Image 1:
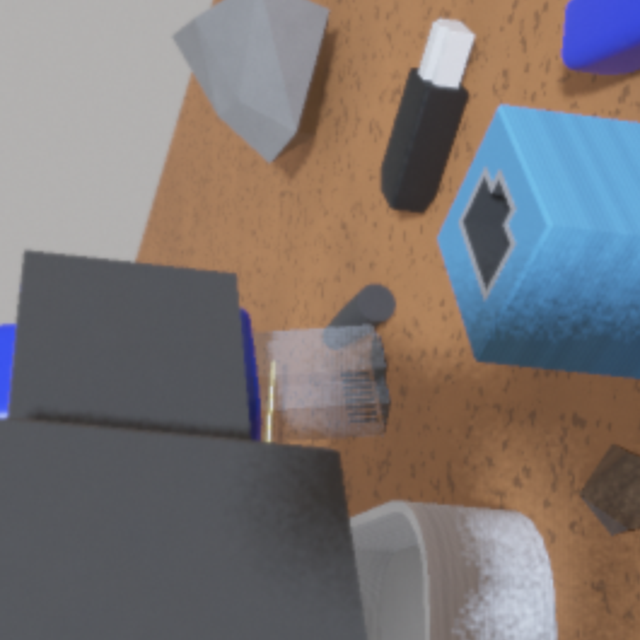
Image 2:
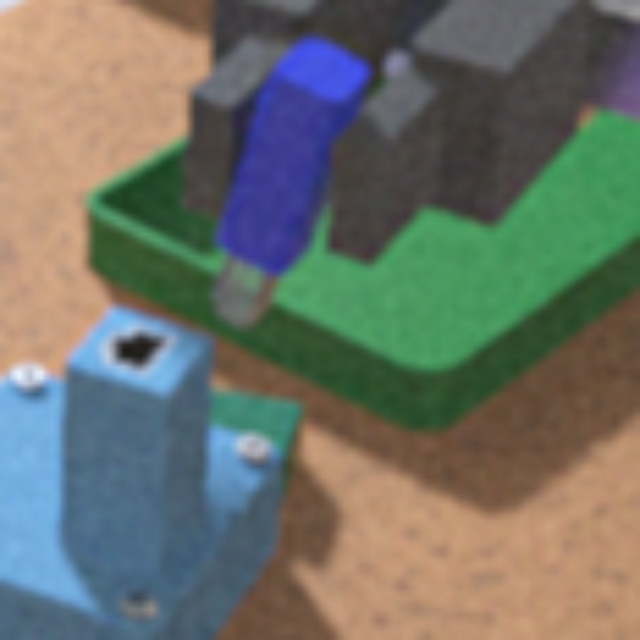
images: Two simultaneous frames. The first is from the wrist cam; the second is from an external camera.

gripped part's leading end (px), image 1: (380, 379)
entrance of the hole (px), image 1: (485, 232)
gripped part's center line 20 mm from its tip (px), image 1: (212, 390)
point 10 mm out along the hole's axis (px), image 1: (403, 222)
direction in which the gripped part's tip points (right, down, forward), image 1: [1.00, -0.07, -0.05]
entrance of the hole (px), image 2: (139, 350)
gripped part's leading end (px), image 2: (243, 307)
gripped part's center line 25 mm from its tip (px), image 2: (279, 201)
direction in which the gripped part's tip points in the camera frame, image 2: [-0.21, 0.86, 0.46]
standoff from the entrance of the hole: 9.1 mm
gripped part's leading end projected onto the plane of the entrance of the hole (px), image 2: (241, 348)
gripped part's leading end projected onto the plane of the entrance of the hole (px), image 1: (452, 386)

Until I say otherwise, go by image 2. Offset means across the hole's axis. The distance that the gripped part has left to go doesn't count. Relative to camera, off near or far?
Far

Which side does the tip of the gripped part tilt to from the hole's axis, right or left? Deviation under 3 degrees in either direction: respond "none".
left

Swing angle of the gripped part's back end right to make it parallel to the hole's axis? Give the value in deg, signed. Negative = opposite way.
-13

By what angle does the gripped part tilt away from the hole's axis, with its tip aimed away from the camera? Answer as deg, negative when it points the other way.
5

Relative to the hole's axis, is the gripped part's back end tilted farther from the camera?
no
